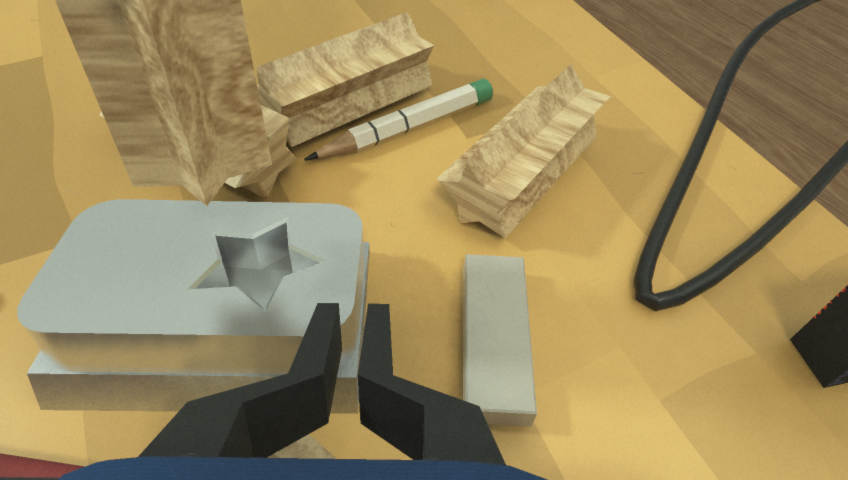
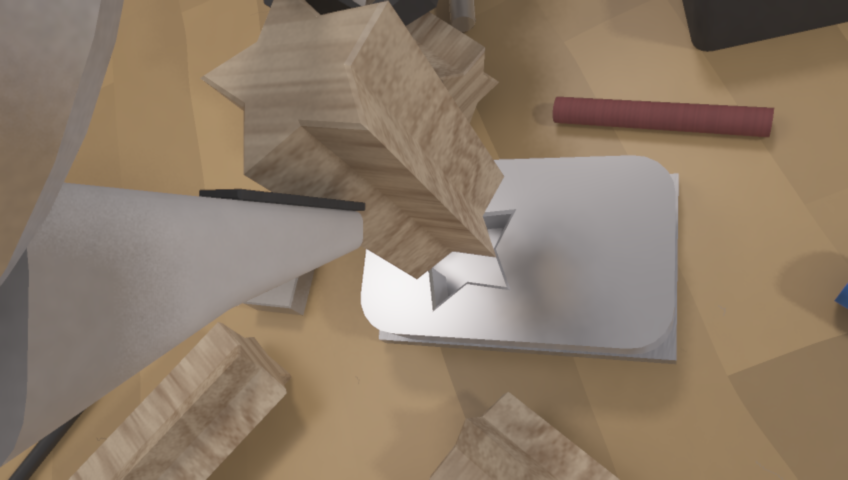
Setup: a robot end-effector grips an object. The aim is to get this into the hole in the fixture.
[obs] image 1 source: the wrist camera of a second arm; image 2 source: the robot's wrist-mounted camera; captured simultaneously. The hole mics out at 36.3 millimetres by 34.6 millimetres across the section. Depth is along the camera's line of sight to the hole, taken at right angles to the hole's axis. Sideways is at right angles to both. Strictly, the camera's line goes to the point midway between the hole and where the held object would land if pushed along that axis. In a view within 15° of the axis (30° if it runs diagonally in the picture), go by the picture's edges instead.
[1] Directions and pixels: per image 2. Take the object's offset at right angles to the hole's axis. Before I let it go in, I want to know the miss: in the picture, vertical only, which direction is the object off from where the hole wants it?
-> Down
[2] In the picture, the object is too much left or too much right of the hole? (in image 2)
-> Too much right
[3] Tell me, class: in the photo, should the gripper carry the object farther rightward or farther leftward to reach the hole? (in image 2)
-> It should carry it farther leftward.
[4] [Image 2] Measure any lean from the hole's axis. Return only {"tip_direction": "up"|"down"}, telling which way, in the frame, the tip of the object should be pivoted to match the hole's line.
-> {"tip_direction": "up"}
